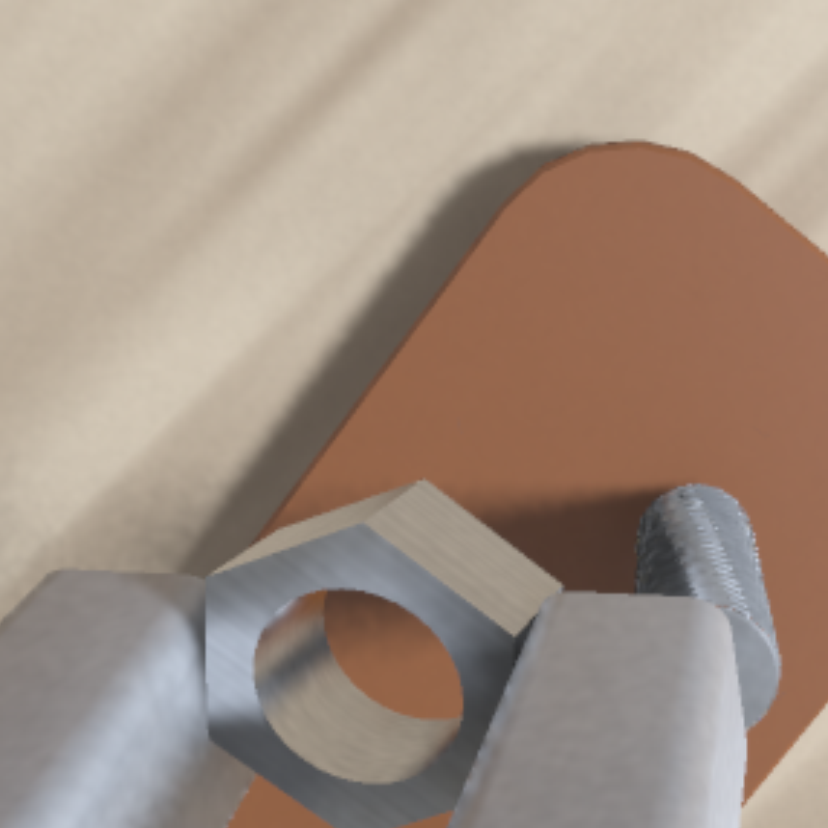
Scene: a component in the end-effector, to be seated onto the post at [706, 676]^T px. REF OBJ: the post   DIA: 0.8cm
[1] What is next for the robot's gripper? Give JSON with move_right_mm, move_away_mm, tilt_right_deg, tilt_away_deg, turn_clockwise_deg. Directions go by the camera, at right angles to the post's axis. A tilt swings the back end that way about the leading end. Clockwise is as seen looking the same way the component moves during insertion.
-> {"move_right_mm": 13.7, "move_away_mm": 2.9, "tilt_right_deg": 13, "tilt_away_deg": -6, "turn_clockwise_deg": 0}
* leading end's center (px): x=419, y=631
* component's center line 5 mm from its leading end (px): x=375, y=672
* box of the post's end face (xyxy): [632, 606, 780, 743]
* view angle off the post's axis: 19°

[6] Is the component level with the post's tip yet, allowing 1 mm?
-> no
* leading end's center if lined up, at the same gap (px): x=711, y=731
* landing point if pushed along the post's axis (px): x=440, y=582
